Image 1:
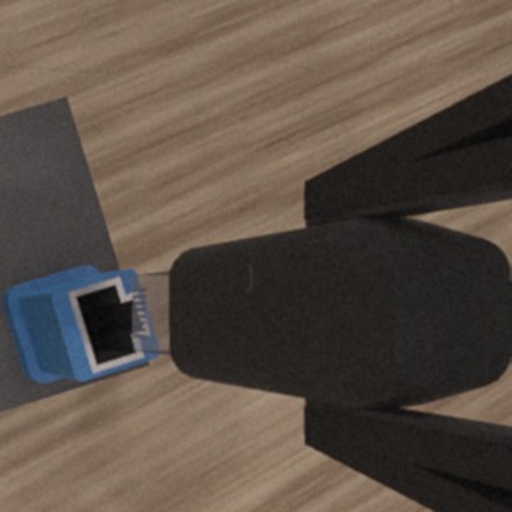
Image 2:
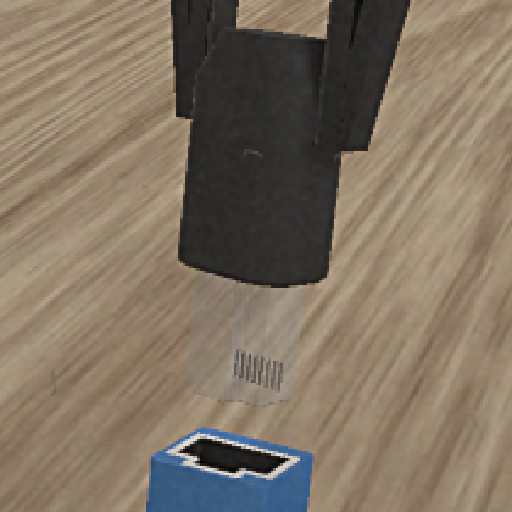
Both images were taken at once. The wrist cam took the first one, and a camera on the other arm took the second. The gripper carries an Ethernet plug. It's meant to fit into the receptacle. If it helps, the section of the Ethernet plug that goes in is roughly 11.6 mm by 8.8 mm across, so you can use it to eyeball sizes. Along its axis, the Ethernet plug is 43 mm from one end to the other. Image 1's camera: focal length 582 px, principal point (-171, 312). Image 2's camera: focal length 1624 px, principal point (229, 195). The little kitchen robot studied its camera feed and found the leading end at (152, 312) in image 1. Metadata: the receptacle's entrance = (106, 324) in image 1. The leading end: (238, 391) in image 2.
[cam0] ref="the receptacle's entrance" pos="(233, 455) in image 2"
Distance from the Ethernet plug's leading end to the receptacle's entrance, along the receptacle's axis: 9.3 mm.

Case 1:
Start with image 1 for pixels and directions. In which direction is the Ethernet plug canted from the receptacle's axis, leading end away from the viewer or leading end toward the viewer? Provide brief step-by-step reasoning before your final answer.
If it were straight, the Ethernet plug would be seen about 31° from end-on
It's seen about 29° from end-on
Its back end leans 31 - 29 = 2° toward the viewer, so its leading end points away from the viewer
Final answer: away

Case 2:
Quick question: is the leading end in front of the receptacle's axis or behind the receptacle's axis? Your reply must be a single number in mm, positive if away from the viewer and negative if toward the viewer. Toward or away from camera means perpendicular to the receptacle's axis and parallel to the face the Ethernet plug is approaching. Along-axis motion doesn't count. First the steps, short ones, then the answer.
Image 1: leading end at (152, 312), receptacle at (106, 324)
Image 2: leading end at (238, 391), receptacle at (233, 455)
Let g be the gap along the axis, d the offset away from image 1's camera, and s the offset downward in image 1
s ≈ -1.9 mm
In image 1 it looks 6.5 mm out along the axis: 0.45 g + 0.89 d + 0.02 s = 6.5
In image 2 it looks 7.7 mm out along the axis: 0.94 g - 0.26 d + 0.22 s = 7.7
Solving: g = 9.4 mm, d = 2.6 mm
Final answer: 2.6

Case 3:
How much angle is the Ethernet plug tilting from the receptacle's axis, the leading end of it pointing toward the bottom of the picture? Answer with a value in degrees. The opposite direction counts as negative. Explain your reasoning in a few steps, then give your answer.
Leading end at (152, 312)
30 mm back along its center line: (314, 312)
If it were straight, that would be at (322, 309)
The difference has a component of 3.3 px toward the bottom of the picture
At about 9.71 px/mm, that's 3.3 / 9.71 = 0.3 mm
Its back end leans asin(0.3 / 30) = 1° that way, so its leading end points toward the top of the picture
Final answer: -1

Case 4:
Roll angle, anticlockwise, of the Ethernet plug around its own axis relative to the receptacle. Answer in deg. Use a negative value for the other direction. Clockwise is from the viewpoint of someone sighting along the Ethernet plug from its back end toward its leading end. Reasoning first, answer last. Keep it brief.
Across its leading end, its midline runs from (152, 275) to (153, 350)
Matched to the receptacle, that would run from (141, 276) to (163, 348)
So it's rolled about 16° clockwise
Final answer: -16

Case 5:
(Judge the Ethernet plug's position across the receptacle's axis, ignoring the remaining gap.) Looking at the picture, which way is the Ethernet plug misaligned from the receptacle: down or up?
Up

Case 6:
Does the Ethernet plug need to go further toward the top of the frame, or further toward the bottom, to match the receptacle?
Further toward the bottom
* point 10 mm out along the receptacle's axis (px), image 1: (139, 325)
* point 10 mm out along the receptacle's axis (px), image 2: (241, 378)
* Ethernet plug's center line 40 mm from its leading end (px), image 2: (274, 62)
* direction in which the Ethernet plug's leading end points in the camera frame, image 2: [-0.10, 0.98, 0.15]
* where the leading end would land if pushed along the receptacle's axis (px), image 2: (231, 464)
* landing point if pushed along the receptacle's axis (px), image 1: (120, 313)
